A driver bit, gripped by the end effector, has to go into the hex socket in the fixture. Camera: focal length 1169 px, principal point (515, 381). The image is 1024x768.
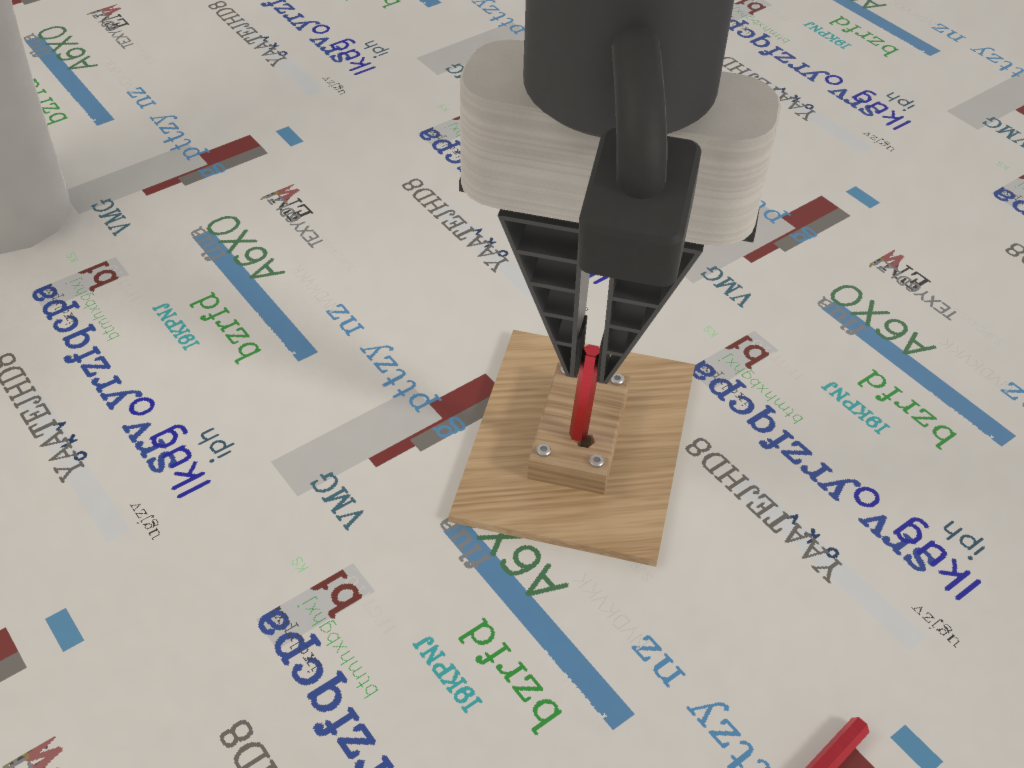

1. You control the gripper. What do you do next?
Swing the driver bit's tail end 3 degrees to the left and 2 degrees toward the viewer, pivoting on its tip. Shift the driver bit 3 mm to the right and 2 mm toward the viewer. Then guide it straight in.
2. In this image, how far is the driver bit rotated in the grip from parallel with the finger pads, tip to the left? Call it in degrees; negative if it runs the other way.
2
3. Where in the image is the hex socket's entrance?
(584, 440)
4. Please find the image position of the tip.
(577, 435)
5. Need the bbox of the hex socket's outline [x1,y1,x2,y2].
[575, 433, 593, 447]
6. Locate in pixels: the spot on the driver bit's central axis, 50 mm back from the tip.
(591, 354)
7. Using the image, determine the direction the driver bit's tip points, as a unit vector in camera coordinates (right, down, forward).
[-0.07, 0.70, 0.71]
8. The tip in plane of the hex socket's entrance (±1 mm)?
Yes
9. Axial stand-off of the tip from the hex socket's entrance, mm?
0 mm
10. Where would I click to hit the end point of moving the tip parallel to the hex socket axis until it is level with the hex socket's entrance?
(577, 436)
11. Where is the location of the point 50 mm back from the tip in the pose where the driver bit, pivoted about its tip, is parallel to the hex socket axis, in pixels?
(585, 357)
